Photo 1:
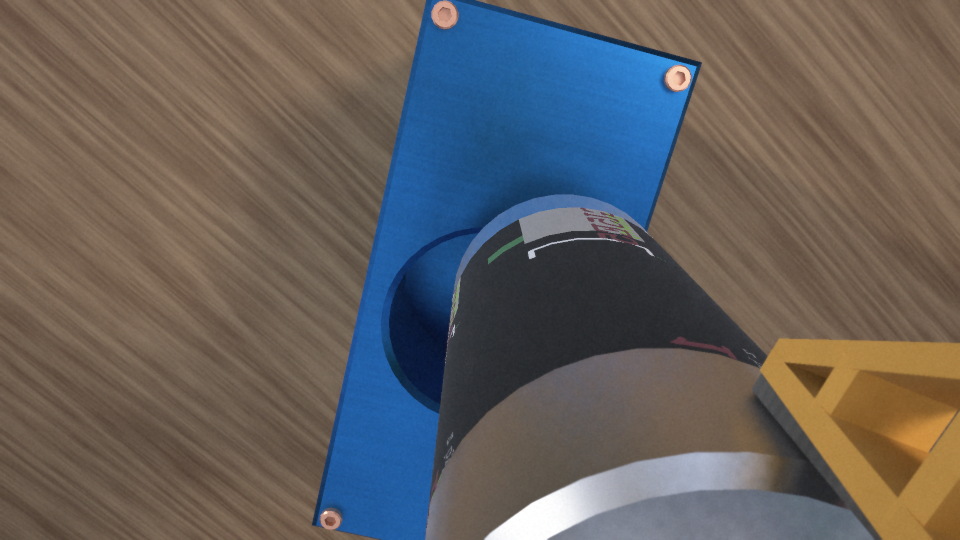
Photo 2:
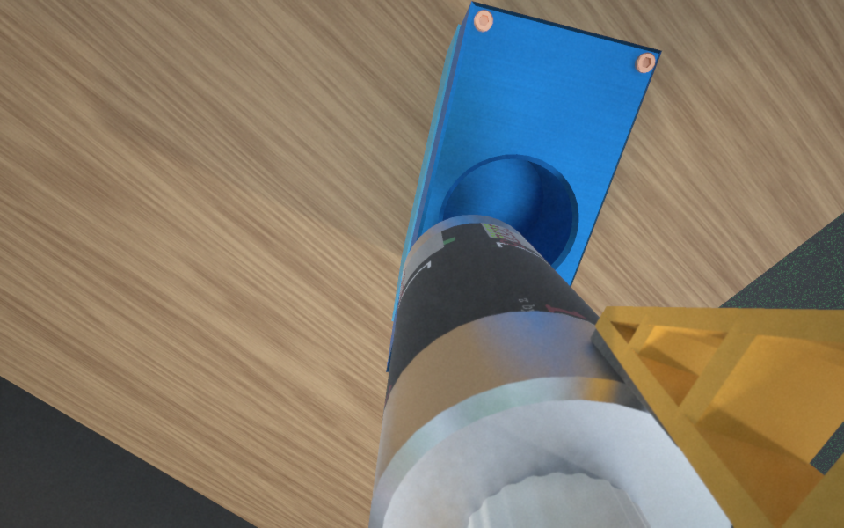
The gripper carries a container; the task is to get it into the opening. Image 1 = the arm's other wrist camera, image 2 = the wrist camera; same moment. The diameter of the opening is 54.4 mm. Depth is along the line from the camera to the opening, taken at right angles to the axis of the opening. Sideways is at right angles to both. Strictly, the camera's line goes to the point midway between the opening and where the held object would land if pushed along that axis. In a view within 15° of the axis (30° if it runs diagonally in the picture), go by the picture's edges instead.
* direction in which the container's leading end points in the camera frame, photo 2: [0.00, -0.31, 0.95]
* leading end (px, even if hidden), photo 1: [559, 296]
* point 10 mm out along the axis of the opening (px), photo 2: [512, 233]
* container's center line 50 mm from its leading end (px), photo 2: [489, 343]
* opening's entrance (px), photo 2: [507, 226]
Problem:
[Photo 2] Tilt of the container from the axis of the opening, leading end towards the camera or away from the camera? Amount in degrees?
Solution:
away, 2°
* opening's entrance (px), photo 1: [485, 329]
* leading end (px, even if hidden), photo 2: [469, 279]
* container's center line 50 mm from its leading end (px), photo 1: [592, 396]
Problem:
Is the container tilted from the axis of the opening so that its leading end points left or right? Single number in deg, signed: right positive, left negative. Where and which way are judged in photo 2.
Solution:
-2
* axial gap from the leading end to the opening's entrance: 19.2 mm
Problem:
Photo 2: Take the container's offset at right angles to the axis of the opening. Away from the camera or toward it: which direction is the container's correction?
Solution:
Toward the camera.
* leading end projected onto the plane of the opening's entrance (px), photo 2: [464, 262]
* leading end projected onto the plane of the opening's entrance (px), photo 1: [550, 276]
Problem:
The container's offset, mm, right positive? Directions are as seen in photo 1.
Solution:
20.6 mm
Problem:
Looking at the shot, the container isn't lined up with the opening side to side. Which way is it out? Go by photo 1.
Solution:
Right
